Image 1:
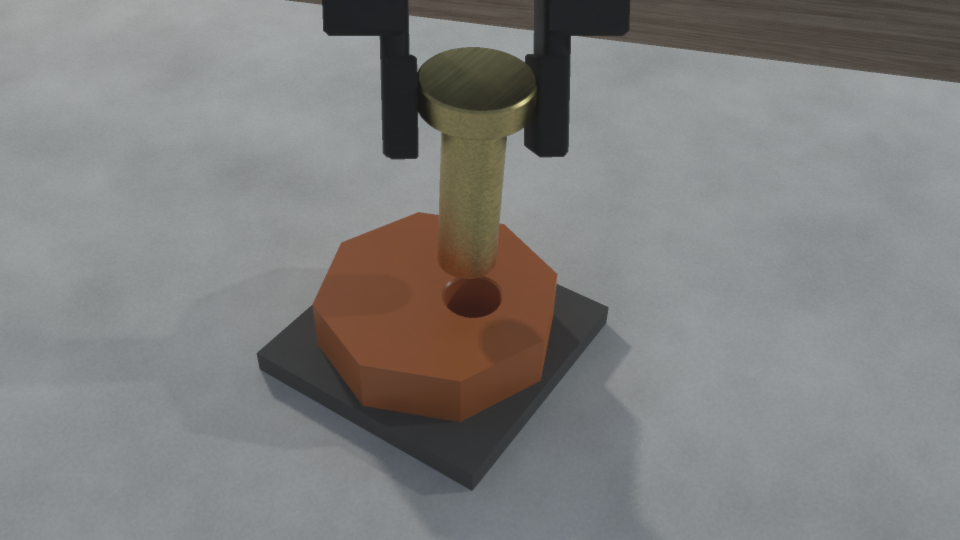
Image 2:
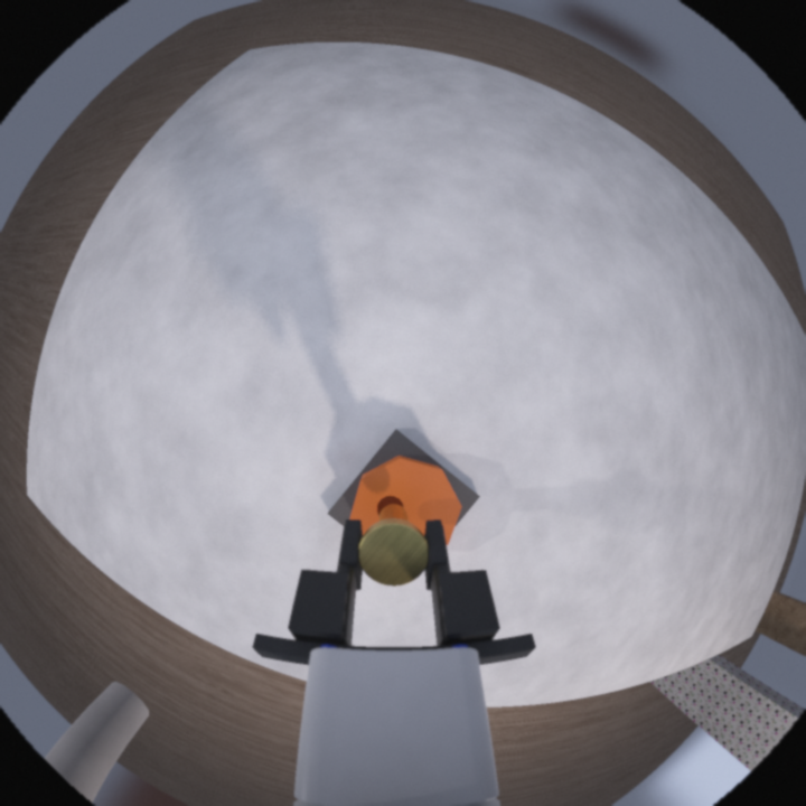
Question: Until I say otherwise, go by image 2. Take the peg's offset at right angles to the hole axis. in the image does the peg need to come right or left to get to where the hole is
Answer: left
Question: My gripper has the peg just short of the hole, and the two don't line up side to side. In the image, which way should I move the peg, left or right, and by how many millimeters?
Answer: Left, 1 mm
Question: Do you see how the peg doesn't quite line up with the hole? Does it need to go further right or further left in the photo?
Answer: It needs to go further left.
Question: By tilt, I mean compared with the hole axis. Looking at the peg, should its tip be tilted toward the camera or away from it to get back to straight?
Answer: toward
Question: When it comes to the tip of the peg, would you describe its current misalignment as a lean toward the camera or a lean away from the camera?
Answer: Away
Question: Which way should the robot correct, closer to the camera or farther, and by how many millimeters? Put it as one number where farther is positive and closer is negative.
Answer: -2 mm
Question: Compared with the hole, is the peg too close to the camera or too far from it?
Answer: Too far
